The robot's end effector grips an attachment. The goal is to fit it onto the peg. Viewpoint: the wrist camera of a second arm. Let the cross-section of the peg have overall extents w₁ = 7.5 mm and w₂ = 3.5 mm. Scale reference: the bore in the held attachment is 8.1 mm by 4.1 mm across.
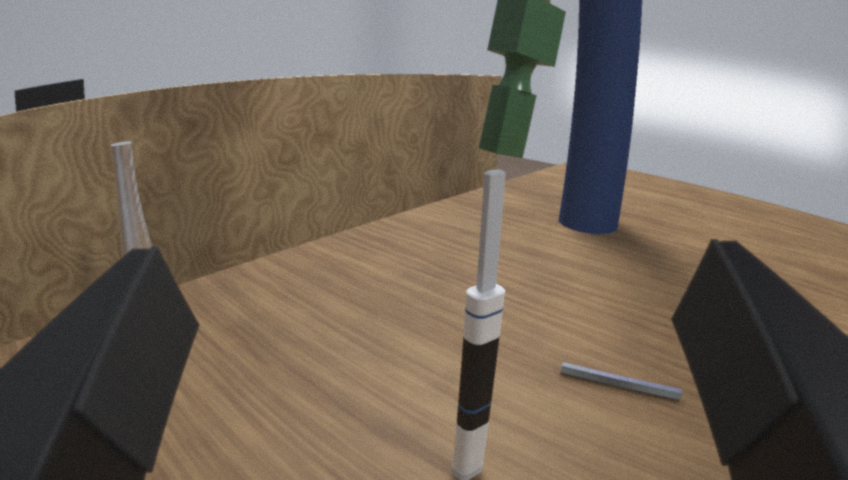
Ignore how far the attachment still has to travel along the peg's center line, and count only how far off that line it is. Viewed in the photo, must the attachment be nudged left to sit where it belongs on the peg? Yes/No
Yes

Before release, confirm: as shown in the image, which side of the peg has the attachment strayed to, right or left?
Right

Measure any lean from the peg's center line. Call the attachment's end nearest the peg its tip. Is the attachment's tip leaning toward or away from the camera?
It's leaning toward the camera.

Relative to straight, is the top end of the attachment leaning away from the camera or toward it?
It leans 6 degrees away from the camera.

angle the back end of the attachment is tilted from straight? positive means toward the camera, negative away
-6°

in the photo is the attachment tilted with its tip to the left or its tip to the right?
left

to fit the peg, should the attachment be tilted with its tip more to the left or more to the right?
right
